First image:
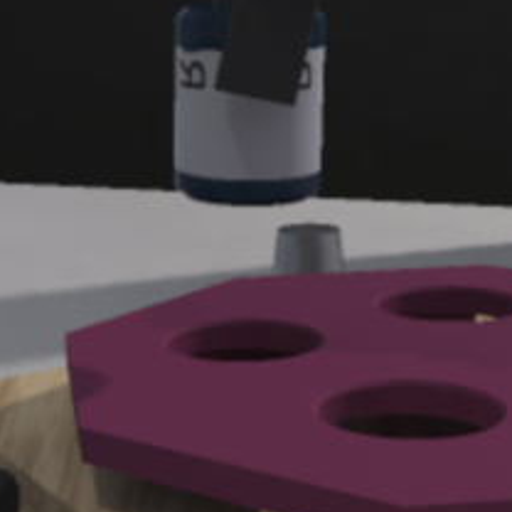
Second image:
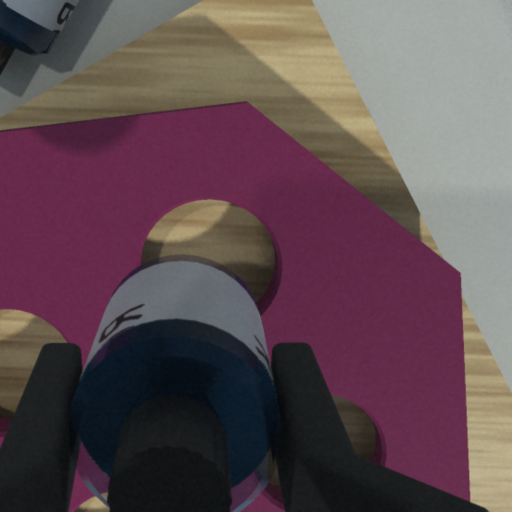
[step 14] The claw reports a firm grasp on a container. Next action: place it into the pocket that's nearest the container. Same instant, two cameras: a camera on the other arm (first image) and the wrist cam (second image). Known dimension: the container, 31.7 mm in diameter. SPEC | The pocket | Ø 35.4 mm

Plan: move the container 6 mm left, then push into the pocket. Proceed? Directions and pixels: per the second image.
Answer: Not yet. That move goes the wrong way. Shift the container 6 mm right. Then slide it straight in.
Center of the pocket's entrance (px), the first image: (243, 339)
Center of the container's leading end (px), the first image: (246, 194)
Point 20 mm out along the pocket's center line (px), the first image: (242, 254)
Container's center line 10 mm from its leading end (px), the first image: (247, 149)
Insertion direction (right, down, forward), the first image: [0.03, 0.98, 0.21]
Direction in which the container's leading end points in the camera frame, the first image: [0.00, 0.97, 0.23]
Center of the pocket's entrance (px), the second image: (209, 268)
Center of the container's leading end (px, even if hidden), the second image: (182, 325)
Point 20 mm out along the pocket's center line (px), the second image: (211, 295)
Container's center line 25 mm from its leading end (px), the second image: (177, 388)
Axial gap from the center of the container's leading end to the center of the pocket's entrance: 35 mm
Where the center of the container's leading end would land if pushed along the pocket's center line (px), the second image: (184, 271)
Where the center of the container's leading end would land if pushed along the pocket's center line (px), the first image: (249, 346)

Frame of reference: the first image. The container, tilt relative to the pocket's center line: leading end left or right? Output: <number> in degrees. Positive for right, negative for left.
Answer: -2
